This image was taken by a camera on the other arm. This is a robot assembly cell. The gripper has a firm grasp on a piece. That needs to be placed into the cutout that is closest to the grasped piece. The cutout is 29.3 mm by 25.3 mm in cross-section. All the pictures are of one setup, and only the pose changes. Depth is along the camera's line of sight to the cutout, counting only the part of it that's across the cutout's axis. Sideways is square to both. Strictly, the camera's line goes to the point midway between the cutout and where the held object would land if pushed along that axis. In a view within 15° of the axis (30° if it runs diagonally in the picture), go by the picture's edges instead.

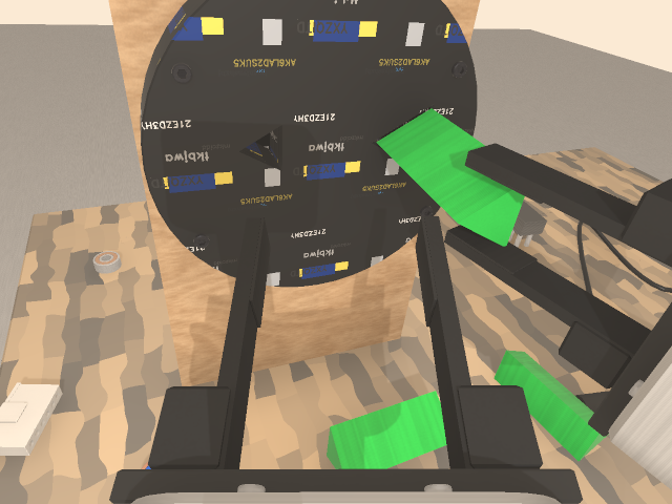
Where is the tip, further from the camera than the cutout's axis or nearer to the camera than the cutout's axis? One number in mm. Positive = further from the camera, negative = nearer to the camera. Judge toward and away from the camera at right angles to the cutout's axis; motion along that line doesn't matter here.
0.0
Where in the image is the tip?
(409, 140)
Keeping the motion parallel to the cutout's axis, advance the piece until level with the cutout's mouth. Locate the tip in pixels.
(409, 140)

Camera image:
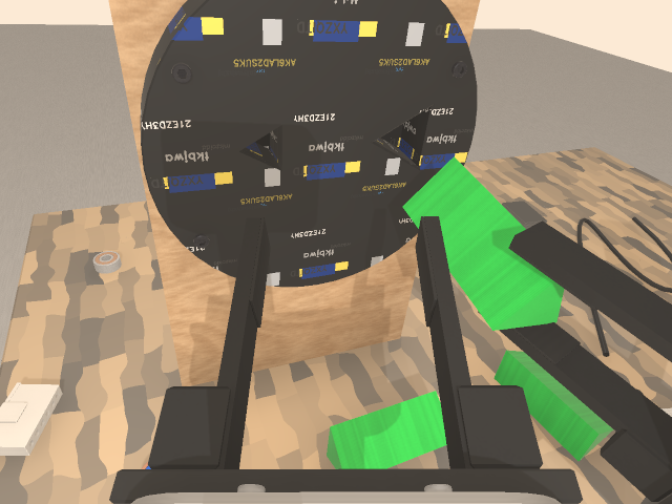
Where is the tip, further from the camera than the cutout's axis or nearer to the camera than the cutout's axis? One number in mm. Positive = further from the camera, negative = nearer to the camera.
7.4
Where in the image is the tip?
(437, 191)
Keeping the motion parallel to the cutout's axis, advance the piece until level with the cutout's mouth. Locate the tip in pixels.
(406, 161)

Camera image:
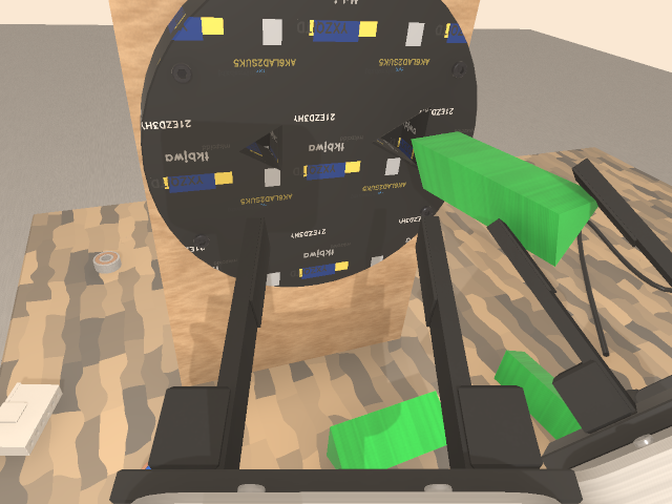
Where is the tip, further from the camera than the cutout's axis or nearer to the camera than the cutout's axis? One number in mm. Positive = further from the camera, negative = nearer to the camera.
2.3
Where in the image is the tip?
(431, 153)
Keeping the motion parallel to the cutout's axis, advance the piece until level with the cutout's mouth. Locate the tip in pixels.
(414, 139)

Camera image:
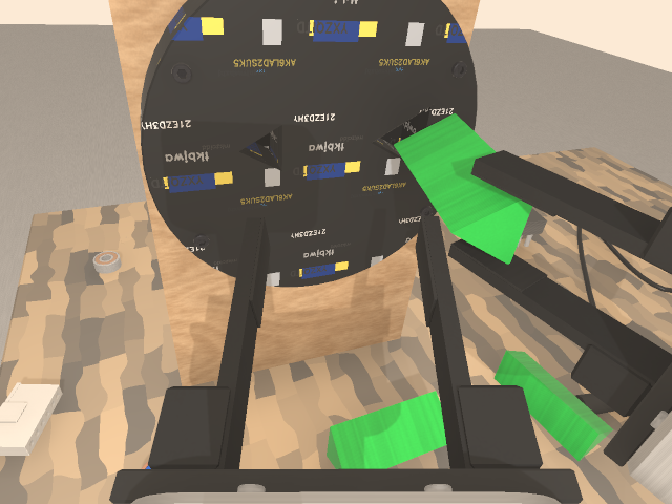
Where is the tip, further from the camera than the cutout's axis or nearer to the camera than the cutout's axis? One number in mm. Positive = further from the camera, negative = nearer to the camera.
2.2
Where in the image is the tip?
(429, 144)
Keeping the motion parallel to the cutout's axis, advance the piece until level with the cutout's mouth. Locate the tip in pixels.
(418, 135)

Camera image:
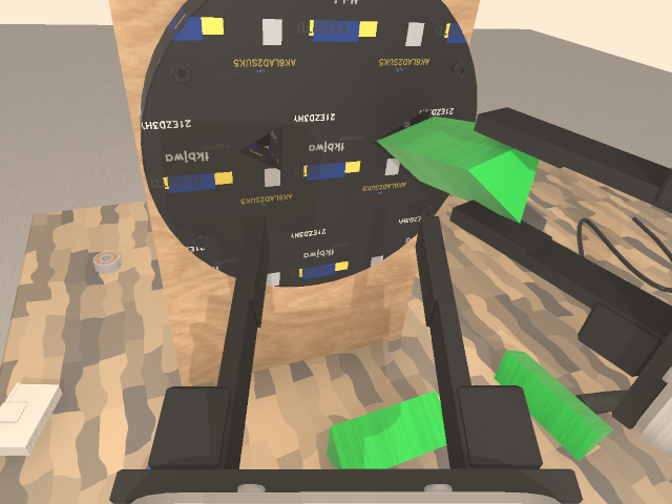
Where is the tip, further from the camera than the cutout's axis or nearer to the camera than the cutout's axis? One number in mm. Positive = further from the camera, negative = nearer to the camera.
-2.8
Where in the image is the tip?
(410, 146)
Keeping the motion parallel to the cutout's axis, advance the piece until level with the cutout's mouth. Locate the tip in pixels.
(402, 139)

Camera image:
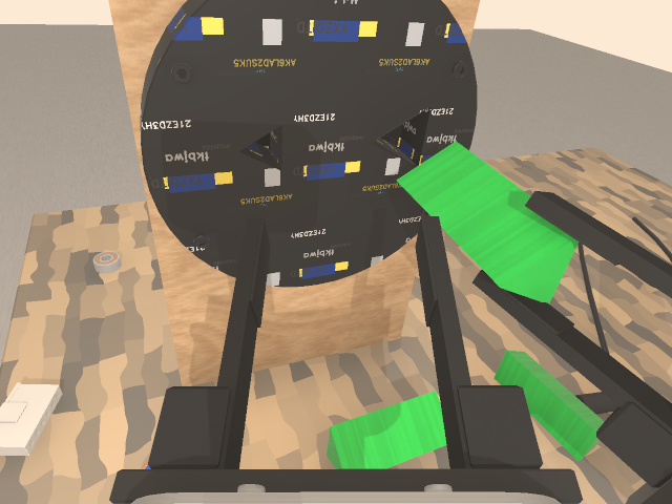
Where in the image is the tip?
(431, 175)
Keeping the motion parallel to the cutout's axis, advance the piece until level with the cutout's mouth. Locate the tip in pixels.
(403, 149)
